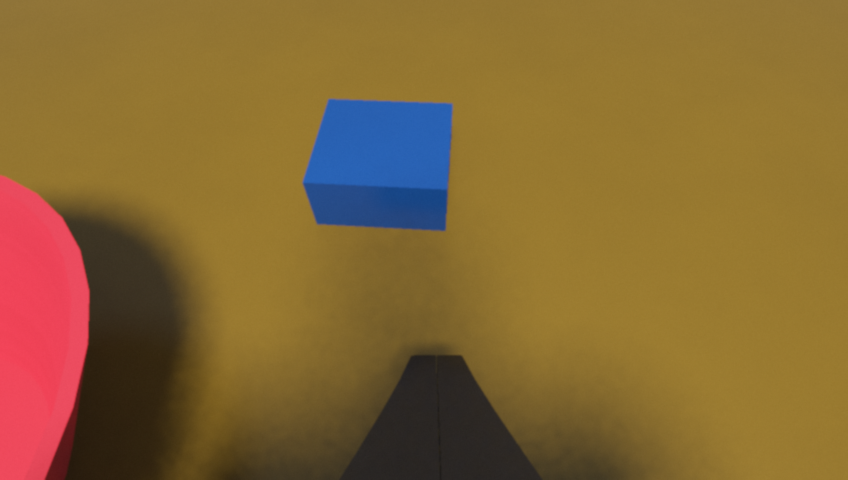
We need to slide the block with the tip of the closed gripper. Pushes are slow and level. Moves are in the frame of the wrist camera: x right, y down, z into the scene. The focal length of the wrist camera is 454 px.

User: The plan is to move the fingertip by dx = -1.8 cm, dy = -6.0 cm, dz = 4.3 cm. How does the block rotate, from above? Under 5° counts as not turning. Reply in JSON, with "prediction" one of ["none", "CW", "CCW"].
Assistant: {"prediction": "none"}

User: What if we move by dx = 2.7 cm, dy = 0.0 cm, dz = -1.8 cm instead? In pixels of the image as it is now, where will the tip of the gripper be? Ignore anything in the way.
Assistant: [555, 382]

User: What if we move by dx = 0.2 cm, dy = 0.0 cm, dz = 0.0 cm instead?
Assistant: [444, 361]

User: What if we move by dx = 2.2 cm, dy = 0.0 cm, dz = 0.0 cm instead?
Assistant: [516, 361]
